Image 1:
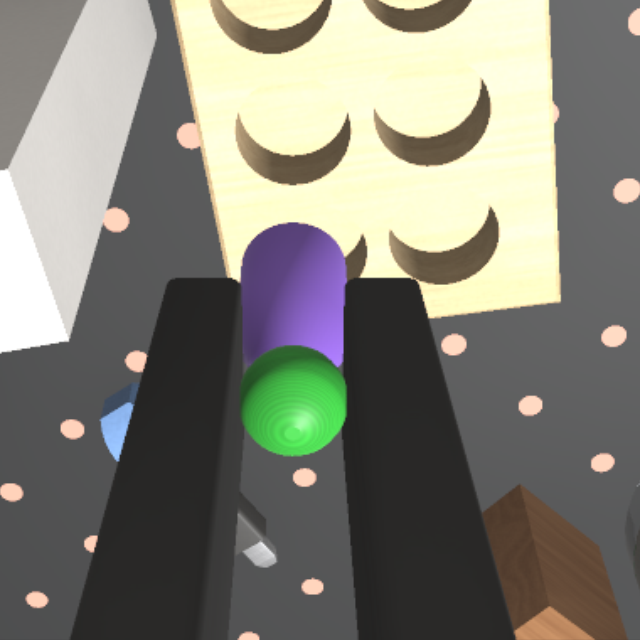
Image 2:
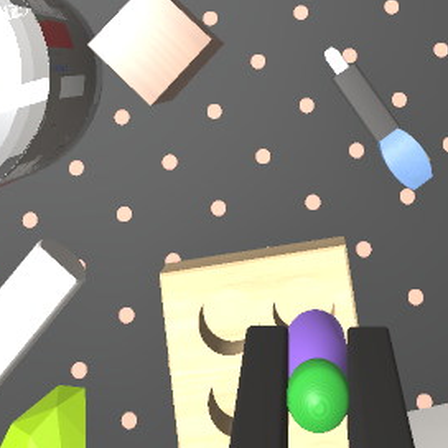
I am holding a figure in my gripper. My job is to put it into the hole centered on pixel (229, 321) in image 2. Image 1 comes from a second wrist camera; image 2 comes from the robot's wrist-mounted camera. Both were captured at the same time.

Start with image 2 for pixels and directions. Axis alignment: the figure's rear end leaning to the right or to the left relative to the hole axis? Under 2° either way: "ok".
ok
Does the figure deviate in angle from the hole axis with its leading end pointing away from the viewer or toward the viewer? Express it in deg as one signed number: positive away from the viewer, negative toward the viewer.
0.8
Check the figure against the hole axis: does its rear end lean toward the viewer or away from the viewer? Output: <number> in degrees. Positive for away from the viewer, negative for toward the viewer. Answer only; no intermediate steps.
-0.8
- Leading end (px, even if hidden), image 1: [293, 267]
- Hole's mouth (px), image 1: [444, 236]
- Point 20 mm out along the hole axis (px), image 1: [458, 300]
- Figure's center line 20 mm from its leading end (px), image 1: [293, 339]
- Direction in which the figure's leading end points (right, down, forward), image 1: [0.00, -0.55, 0.83]
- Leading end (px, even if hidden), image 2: [315, 340]
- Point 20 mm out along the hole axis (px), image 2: [221, 348]
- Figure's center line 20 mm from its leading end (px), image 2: [317, 369]
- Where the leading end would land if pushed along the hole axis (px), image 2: [314, 325]
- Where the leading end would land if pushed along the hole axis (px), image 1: [293, 231]
